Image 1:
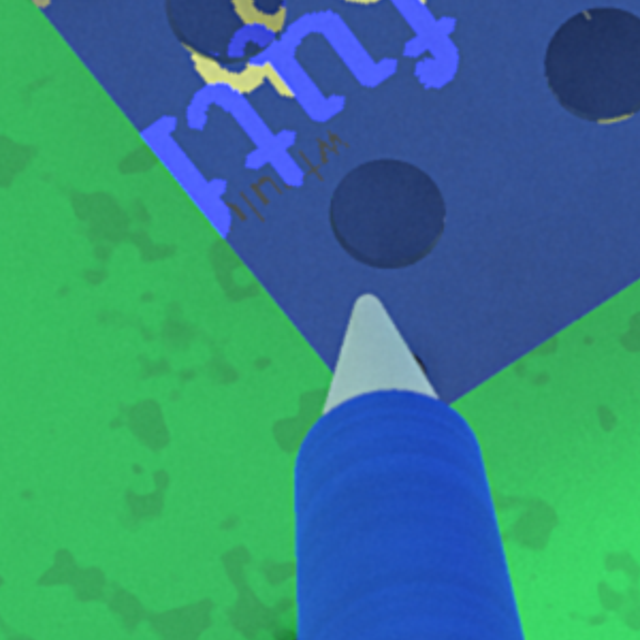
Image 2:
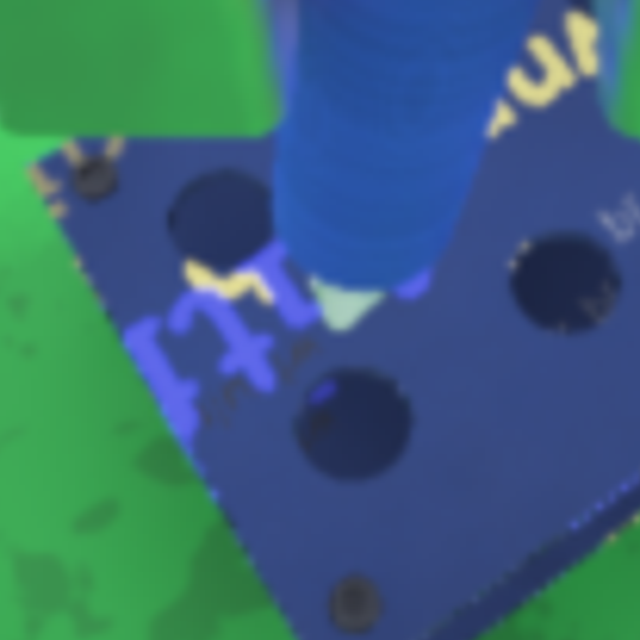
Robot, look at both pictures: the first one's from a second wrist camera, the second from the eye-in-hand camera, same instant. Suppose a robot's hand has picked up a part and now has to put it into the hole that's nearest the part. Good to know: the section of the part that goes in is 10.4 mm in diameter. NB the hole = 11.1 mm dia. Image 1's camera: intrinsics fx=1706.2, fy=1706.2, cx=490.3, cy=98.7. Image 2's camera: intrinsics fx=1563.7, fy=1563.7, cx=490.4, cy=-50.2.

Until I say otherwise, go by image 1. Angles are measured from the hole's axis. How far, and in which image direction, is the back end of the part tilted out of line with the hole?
7.3° to the right
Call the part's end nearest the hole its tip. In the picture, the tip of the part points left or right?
left
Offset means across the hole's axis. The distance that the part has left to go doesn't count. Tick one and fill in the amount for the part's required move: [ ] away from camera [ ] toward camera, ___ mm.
Away from camera, 1.2 mm
